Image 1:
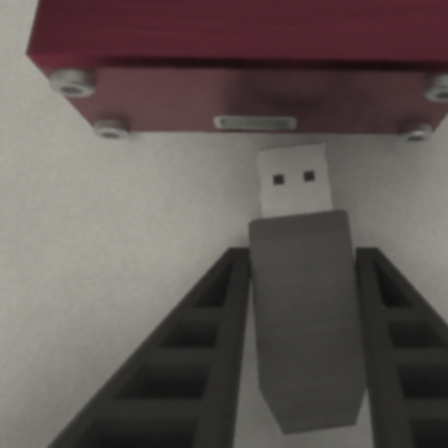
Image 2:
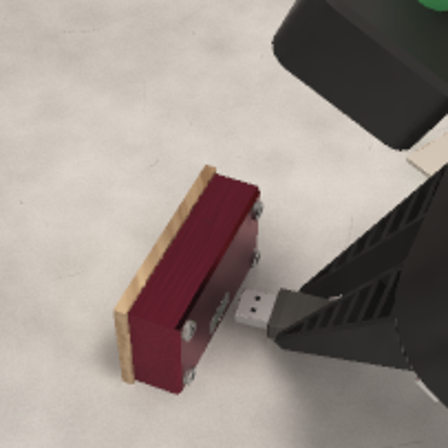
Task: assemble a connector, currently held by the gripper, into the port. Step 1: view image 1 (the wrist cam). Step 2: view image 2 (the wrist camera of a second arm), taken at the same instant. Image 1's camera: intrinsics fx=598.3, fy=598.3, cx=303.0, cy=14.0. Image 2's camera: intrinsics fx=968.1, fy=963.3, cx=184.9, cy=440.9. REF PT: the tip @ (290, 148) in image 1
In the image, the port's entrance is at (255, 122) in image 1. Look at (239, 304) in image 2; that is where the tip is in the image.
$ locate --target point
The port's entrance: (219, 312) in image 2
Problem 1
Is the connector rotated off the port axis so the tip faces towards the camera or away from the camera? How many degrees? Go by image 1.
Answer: 0 degrees
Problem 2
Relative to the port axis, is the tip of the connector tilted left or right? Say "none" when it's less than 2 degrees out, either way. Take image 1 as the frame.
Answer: Left
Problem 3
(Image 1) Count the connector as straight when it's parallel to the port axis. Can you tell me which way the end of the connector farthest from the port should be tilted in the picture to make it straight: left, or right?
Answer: Left
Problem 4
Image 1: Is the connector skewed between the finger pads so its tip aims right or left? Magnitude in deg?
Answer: Left, 6 degrees
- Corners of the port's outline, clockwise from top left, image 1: (219, 118), (290, 118), (290, 127), (221, 126)
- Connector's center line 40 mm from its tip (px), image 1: (317, 411)
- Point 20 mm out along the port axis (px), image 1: (250, 239)
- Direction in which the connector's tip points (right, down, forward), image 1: [-0.11, -0.88, 0.45]
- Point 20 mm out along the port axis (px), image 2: (274, 331)
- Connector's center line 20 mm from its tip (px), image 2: (296, 318)
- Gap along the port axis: 4.5 mm
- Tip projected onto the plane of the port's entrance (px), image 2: (226, 300)
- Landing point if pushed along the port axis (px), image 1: (291, 124)
